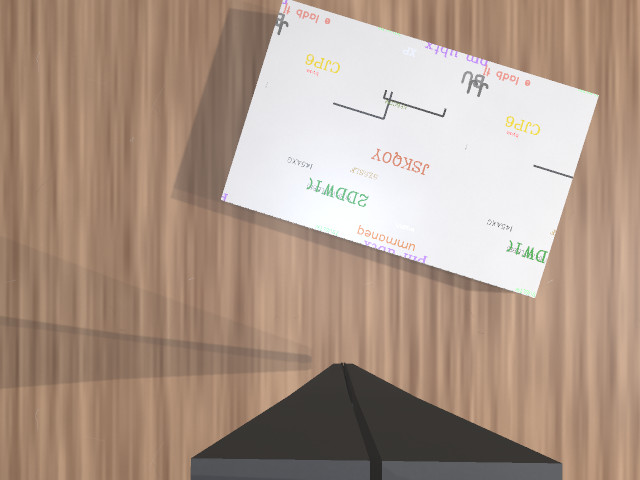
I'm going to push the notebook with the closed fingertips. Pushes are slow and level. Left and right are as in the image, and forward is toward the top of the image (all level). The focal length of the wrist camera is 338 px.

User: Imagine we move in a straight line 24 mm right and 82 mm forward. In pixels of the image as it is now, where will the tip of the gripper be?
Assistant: (396, 188)

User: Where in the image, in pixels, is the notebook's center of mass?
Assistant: (405, 151)

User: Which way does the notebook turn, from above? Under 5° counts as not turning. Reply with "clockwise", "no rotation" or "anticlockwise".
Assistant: no rotation

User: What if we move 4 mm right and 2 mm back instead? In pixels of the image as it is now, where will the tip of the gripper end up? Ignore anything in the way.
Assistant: (350, 375)
